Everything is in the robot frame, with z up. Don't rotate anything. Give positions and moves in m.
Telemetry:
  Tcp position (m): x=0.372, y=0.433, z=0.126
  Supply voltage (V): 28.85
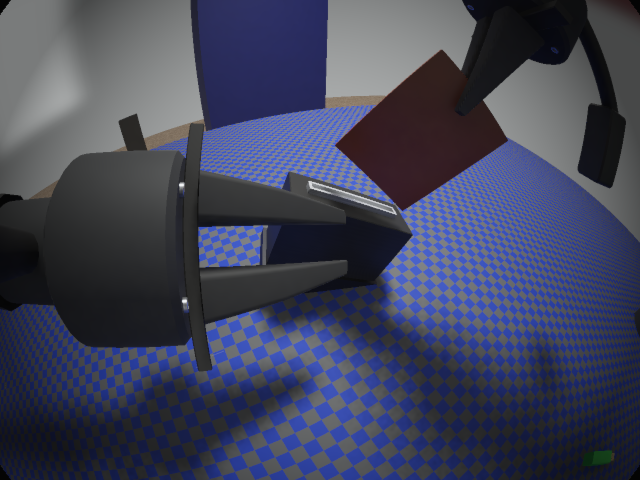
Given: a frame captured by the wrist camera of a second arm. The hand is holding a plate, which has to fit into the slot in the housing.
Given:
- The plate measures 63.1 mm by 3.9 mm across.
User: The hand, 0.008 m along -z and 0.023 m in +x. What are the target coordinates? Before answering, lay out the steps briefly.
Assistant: Now at x=0.372, y=0.433, z=0.126
Move by x=0.023, y=0.000, z=-0.008
x: 0.372 + 0.023 = 0.395
y: 0.433 + 0.000 = 0.433
z: 0.126 - 0.008 = 0.118
Final answer: x=0.395, y=0.433, z=0.118
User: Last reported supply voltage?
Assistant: 28.85 V
